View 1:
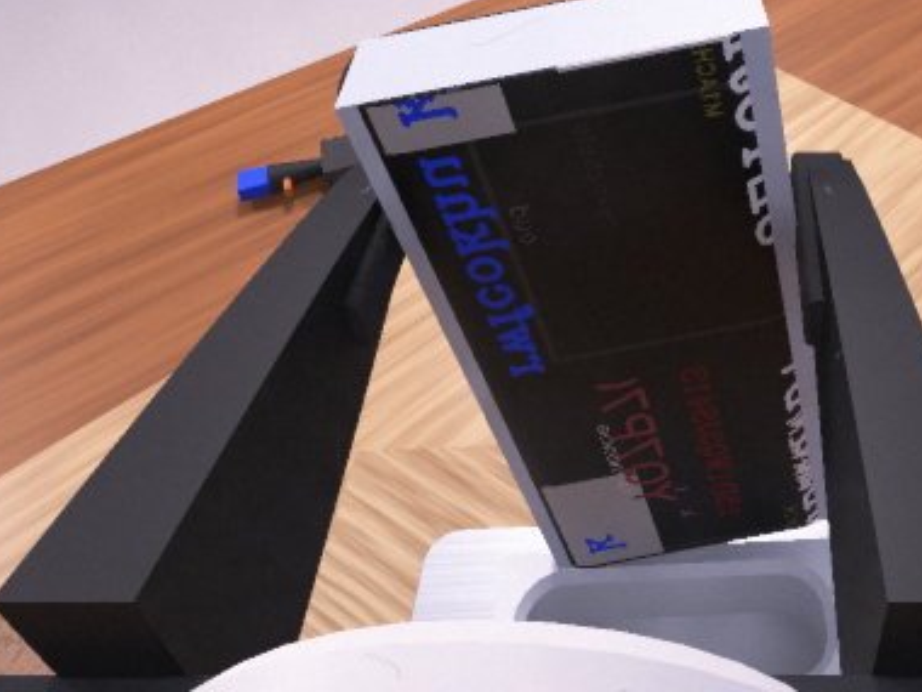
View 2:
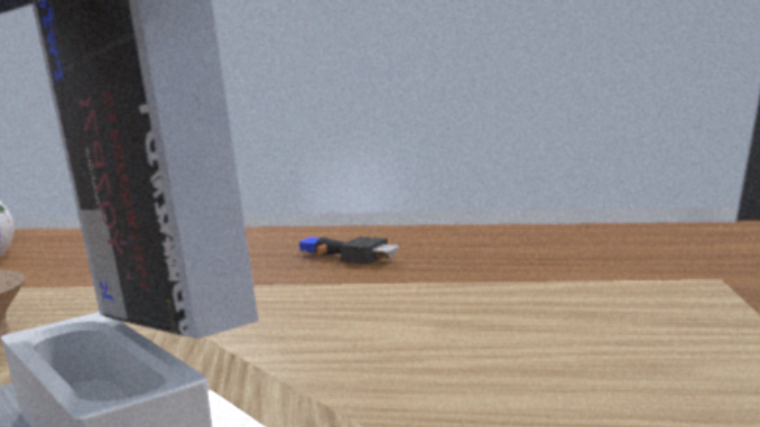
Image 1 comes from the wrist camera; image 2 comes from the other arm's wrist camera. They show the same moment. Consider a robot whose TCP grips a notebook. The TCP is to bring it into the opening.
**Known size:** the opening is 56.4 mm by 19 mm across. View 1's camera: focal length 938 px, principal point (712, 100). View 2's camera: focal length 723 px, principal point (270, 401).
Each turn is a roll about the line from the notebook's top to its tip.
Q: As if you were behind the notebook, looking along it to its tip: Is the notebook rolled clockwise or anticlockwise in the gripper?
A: Anticlockwise
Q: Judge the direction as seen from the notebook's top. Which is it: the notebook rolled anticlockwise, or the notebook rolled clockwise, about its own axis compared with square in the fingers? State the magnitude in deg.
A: Anticlockwise, 6°
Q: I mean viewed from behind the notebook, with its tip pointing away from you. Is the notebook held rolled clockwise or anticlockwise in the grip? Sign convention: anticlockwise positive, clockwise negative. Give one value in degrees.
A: 6
